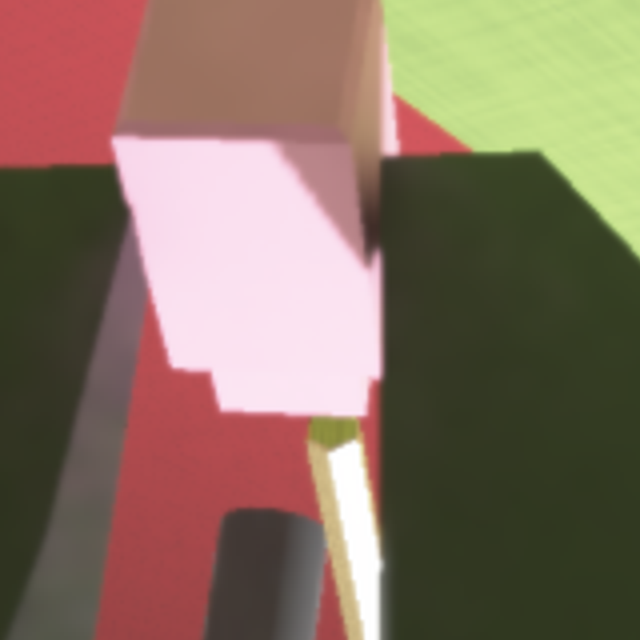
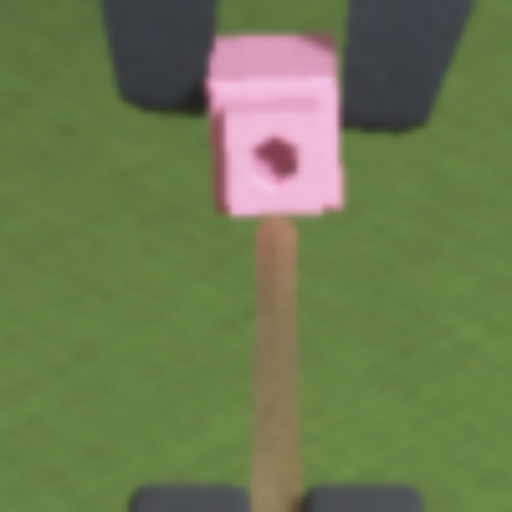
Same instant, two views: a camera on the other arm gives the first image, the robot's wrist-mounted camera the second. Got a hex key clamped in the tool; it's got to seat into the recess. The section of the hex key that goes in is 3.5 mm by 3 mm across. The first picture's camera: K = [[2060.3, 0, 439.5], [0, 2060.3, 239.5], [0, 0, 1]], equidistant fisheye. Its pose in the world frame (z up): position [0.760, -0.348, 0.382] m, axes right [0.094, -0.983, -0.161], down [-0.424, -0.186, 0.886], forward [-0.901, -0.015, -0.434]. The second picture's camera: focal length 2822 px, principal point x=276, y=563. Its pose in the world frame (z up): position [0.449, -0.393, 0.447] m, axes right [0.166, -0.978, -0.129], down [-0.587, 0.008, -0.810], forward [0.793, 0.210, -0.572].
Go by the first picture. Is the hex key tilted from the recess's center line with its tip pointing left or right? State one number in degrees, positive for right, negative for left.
0
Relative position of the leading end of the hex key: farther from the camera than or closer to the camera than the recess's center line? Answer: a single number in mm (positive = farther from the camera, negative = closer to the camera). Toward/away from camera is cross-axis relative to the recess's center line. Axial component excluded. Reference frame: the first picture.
2.6
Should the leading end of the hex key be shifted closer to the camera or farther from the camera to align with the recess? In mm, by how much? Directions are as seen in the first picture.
closer, 2.6 mm
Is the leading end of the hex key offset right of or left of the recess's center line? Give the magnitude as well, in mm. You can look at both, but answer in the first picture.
right, 0.9 mm
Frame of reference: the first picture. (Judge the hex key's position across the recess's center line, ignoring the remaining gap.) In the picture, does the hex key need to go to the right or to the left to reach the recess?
It needs to go to the left.
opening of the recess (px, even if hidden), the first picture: x=302, y=349
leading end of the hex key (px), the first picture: x=332, y=428
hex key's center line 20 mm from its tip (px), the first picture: x=363, y=591
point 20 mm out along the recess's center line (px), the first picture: x=337, y=537
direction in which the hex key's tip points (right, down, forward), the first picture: [-0.06, -0.63, -0.77]
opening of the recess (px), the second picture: x=274, y=163
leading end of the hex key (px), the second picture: x=276, y=234
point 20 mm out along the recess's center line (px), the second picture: x=271, y=228
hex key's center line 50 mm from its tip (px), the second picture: x=276, y=452
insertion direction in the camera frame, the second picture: [0.01, -0.38, 0.92]
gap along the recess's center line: 11.7 mm
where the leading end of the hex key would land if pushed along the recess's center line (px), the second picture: x=277, y=195
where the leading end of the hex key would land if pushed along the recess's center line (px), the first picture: x=311, y=309
